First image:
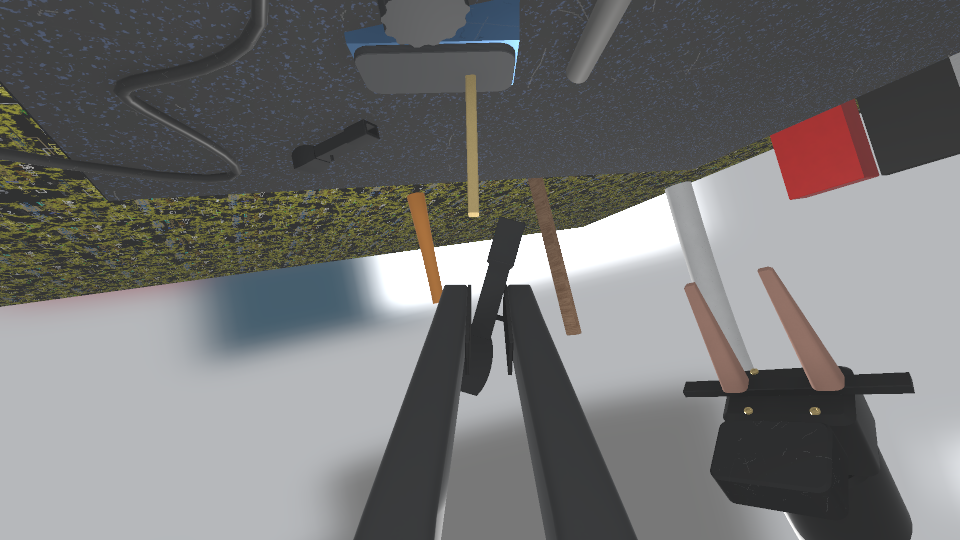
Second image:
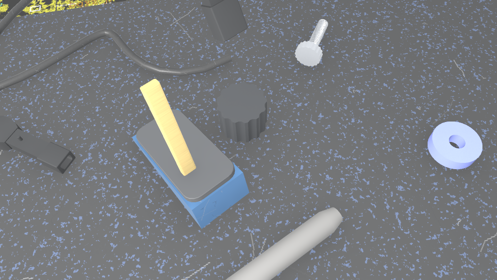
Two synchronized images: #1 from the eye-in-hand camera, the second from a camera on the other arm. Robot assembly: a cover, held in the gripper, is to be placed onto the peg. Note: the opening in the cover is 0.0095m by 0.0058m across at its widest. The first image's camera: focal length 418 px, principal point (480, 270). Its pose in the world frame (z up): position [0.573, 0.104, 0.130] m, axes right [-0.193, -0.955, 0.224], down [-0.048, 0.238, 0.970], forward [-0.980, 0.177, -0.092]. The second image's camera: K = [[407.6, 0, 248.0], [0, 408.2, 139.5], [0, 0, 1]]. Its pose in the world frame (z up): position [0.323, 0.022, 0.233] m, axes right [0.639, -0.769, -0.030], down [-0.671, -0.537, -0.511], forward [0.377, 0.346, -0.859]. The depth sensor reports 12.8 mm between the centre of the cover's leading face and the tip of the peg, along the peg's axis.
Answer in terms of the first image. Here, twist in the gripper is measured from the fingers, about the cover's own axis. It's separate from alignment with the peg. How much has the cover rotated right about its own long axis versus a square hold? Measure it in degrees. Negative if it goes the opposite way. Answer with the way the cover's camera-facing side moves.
0
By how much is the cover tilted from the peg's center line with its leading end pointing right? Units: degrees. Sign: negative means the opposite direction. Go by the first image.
17
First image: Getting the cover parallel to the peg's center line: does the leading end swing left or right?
left
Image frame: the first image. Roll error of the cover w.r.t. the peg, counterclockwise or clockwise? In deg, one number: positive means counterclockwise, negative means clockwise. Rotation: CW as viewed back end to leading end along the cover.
0
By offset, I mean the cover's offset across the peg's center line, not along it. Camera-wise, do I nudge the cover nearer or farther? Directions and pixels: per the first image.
farther
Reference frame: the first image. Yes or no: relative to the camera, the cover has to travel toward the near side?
No
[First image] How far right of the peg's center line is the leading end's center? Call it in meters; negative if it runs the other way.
0.0155
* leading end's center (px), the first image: (511, 223)
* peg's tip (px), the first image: (473, 214)
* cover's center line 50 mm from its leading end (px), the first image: (474, 354)
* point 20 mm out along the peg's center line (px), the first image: (474, 256)
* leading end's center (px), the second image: (231, 33)
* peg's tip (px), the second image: (149, 85)
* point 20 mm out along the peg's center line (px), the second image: (133, 50)
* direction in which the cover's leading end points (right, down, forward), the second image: [0.33, 0.76, 0.55]
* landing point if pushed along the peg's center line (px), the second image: (236, 56)
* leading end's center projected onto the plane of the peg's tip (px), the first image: (510, 189)
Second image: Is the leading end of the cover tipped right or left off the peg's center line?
right
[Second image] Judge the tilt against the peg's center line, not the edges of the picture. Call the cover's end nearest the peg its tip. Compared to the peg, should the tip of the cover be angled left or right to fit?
Left.
